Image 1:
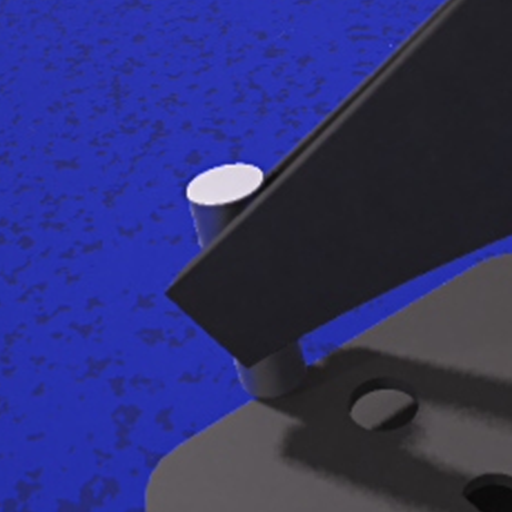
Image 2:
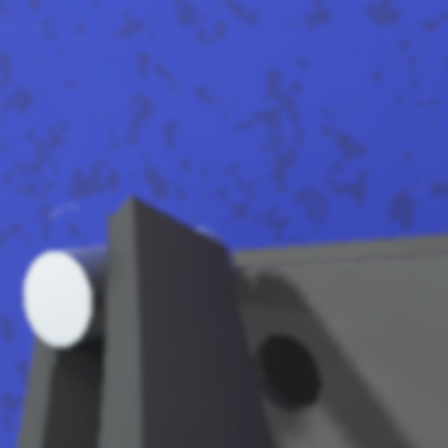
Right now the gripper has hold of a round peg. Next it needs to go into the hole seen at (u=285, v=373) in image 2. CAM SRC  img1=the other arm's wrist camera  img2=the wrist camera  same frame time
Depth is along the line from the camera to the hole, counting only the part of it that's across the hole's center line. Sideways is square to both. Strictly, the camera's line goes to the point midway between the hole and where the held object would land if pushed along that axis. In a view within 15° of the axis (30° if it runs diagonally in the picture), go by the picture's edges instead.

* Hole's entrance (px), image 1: (383, 403)
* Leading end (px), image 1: (273, 374)
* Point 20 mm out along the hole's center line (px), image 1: (374, 318)
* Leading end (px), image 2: (205, 265)
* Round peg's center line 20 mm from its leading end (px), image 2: (136, 280)
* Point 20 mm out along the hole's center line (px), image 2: (223, 419)
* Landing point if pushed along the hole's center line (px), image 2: (208, 264)
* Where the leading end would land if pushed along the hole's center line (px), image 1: (274, 377)
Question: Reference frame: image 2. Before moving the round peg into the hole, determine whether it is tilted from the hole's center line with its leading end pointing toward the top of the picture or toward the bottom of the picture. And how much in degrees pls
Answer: 6° down
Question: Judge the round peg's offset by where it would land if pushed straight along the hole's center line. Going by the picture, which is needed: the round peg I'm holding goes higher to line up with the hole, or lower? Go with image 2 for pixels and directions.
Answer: lower
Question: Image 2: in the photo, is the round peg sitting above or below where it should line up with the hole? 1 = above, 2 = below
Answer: 1
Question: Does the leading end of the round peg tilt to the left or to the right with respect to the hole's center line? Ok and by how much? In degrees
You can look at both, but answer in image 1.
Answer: 2° right
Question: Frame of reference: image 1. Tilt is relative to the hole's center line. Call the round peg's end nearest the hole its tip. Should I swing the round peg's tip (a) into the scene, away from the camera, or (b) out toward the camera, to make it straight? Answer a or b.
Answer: a
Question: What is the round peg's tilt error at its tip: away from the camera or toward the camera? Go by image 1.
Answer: The tip is off by 6° toward the camera.
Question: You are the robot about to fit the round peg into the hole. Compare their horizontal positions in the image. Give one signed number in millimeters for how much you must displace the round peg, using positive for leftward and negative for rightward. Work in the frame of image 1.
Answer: -18 mm
